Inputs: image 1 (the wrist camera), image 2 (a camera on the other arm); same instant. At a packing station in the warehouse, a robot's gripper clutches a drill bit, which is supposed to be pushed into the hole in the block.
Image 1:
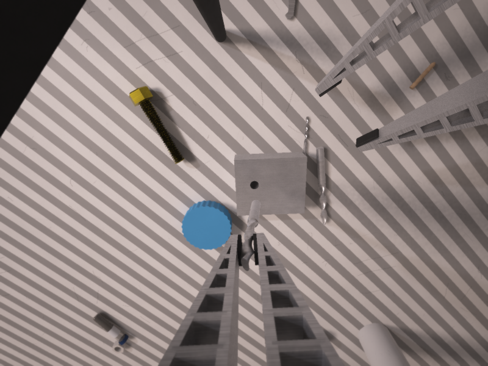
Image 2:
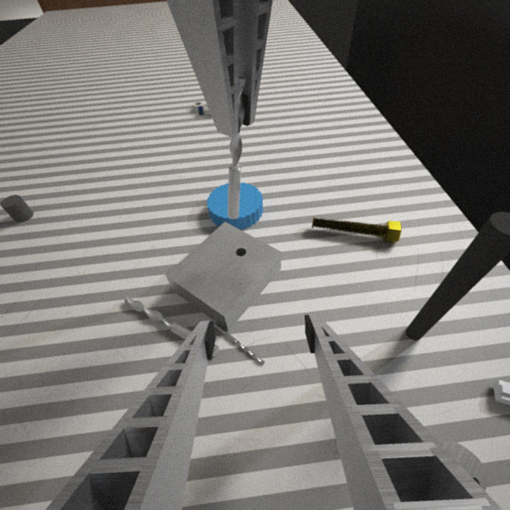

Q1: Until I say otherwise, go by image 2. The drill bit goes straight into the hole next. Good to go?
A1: No. Tilt the drill bit's tail end 8 degrees to the left, pivoting on its leading end. Shift the drill bit 2.4 mm to the right and 2.5 mm toward the viewer. Then push it straight in.
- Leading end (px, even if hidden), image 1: [256, 203]
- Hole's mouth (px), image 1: [254, 185]
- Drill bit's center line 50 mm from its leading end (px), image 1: [251, 228]
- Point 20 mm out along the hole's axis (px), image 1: [255, 192]
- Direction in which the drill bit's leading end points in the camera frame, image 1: [0.11, -0.26, 0.96]
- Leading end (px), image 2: [233, 216]
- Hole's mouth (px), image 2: [240, 252]
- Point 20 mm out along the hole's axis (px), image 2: [238, 235]
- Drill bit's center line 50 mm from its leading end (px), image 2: [235, 155]
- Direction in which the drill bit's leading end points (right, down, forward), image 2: [-0.09, 0.65, 0.75]
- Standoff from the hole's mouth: 39.5 mm
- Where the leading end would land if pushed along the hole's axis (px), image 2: [237, 250]
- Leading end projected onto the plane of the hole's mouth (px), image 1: [254, 188]
